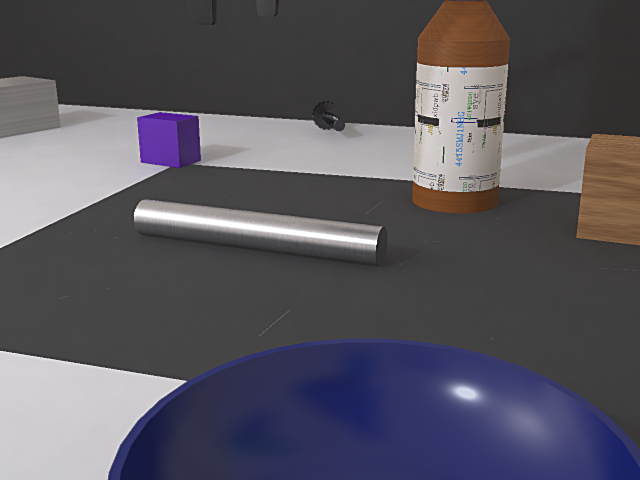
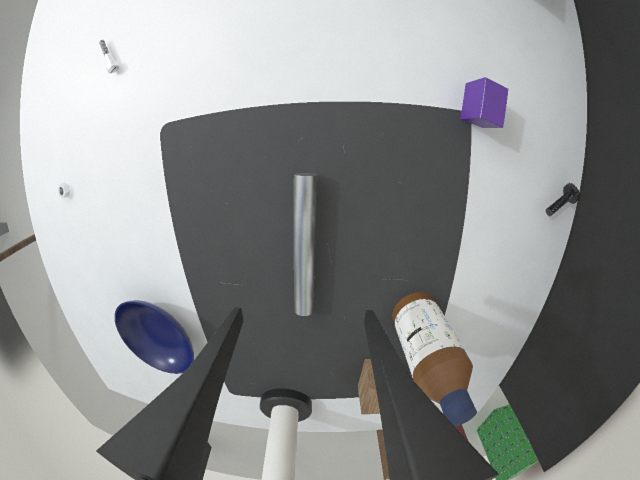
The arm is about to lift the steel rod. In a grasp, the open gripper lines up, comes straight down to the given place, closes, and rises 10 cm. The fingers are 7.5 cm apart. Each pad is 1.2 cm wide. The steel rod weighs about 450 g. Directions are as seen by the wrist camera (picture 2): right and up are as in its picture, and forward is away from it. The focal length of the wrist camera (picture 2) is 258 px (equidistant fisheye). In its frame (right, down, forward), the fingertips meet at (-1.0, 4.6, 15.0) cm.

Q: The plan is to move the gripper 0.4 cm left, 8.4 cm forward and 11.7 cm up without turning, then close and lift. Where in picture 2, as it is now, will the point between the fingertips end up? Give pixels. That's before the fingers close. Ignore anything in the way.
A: (304, 163)

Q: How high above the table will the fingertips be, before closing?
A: 0.7 cm

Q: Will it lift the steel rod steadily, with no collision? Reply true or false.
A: false
